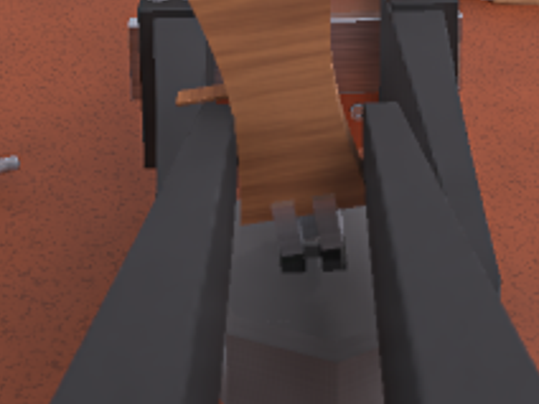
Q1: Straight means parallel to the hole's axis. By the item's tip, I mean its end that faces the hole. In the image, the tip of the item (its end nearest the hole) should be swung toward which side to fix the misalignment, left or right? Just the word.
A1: left

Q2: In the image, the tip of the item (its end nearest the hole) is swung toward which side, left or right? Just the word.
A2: right

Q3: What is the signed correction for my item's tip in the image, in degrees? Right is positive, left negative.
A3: -10°

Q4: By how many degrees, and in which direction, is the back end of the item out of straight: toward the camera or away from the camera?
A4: 2°, toward the camera

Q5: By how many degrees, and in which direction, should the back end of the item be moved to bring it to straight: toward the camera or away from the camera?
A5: 2°, away from the camera

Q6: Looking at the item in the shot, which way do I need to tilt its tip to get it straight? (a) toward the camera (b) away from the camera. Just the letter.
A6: a
